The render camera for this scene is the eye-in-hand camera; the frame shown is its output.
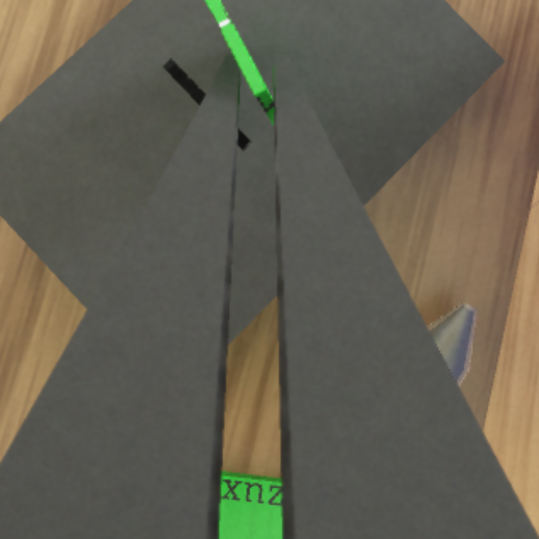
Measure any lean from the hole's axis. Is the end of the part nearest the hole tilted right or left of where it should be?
right

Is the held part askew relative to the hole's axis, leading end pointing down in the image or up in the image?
down

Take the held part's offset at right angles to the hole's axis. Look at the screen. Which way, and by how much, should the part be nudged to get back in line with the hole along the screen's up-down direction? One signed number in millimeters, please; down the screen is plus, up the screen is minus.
+2.3 mm

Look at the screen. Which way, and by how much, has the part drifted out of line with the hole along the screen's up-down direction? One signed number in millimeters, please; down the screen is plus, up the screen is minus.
-2.3 mm

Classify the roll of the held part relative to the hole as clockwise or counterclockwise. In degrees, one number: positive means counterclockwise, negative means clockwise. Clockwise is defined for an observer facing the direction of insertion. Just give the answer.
-17

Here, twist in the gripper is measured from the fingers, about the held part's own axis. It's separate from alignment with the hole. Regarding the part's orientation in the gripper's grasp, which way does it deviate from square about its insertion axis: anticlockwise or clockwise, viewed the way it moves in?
Anticlockwise
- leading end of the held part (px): (263, 92)
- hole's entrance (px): (207, 104)
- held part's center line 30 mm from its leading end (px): (231, 36)
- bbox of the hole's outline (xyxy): [162, 58, 252, 151]

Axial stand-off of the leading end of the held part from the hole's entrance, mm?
Unclear from nearly end-on: probably 0 to 9 mm. A look from the side would settle it.
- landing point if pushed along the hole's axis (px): (262, 93)
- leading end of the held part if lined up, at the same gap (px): (206, 103)
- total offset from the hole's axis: 11.8 mm
